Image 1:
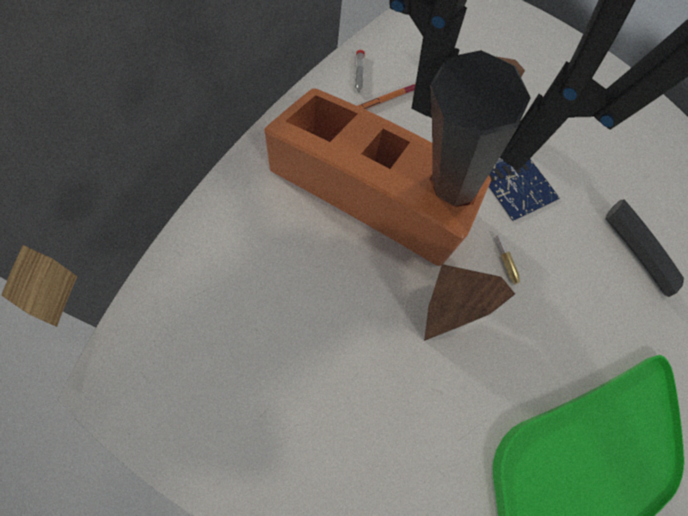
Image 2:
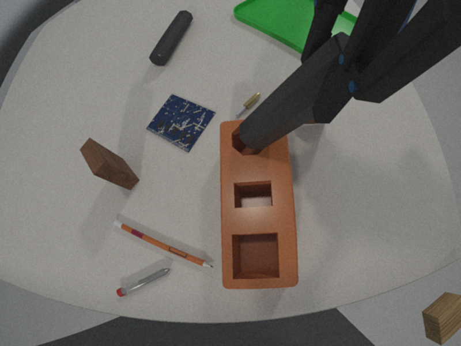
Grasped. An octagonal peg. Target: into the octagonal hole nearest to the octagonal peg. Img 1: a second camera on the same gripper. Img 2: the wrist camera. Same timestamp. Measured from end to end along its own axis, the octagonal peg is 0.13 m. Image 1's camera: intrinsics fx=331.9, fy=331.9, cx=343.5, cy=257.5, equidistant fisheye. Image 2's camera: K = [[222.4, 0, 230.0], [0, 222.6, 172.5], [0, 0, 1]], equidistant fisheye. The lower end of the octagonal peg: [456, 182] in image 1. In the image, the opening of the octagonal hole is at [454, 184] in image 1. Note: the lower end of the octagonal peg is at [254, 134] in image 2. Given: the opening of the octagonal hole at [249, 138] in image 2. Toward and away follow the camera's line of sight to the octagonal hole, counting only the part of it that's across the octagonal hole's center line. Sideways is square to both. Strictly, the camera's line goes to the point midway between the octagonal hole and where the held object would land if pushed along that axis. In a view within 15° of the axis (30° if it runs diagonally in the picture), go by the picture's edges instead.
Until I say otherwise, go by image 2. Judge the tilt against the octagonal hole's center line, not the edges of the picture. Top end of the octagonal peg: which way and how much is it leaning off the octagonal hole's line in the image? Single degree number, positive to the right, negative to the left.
29°
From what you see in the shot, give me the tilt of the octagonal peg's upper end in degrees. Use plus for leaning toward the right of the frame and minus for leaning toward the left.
29°
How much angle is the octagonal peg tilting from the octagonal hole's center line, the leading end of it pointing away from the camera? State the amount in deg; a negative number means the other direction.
+8
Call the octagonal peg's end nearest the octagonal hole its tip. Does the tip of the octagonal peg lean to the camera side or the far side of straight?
It leans to the far side, by 8°.
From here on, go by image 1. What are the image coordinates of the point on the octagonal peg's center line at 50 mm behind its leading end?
[462, 160]
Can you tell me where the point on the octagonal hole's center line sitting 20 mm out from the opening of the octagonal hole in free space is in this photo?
[464, 167]
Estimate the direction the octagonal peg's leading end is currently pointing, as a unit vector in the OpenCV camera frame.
[0.25, 0.02, 0.97]
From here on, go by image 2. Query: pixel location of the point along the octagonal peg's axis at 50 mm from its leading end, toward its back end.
[282, 112]
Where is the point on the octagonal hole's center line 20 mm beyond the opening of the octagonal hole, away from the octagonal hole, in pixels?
[247, 128]
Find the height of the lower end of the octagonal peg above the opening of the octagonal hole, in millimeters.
8.0 mm
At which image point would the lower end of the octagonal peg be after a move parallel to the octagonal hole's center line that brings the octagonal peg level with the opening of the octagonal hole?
[254, 137]
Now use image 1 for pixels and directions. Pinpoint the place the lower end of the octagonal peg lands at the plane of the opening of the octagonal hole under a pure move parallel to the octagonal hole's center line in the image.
[452, 189]
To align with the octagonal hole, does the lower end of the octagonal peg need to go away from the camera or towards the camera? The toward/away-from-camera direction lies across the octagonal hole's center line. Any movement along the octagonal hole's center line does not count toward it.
away
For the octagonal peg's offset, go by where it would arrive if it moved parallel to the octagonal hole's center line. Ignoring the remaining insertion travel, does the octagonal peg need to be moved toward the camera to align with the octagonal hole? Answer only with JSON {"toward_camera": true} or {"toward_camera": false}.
{"toward_camera": false}
